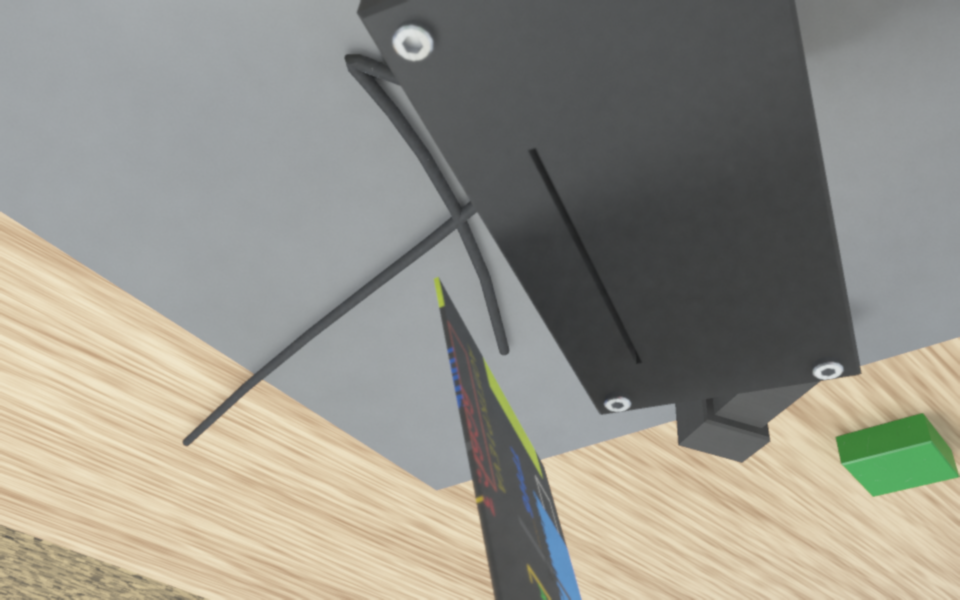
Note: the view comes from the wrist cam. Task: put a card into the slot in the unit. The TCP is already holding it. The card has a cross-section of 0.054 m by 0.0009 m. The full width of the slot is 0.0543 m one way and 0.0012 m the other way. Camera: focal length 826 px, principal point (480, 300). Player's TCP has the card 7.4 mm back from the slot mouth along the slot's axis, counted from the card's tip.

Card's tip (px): (495, 382)
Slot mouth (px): (592, 270)
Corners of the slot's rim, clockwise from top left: (530, 155), (538, 153), (640, 359), (634, 360)
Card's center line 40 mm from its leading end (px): (542, 574)
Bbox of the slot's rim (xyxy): [530, 153, 640, 360]
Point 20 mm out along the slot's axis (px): (592, 370)
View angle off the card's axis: 45°
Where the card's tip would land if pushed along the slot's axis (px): (498, 349)
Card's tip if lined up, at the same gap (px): (592, 305)
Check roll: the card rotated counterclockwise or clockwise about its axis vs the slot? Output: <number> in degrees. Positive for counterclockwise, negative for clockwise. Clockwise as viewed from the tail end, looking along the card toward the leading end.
-3
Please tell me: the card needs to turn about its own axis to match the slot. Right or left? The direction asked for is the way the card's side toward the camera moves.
Left
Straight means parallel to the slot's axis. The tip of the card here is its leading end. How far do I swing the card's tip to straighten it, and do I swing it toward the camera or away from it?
12°, toward the camera
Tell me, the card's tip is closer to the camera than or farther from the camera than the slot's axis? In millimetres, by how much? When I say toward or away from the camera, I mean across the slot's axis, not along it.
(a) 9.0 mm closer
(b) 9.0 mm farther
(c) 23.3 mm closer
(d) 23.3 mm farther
d
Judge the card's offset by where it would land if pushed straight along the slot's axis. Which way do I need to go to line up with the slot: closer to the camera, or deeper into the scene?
Closer to the camera.
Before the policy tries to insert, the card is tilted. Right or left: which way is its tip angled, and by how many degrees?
Left, 14 degrees
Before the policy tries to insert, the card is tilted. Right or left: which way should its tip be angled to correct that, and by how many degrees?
Right, 14 degrees
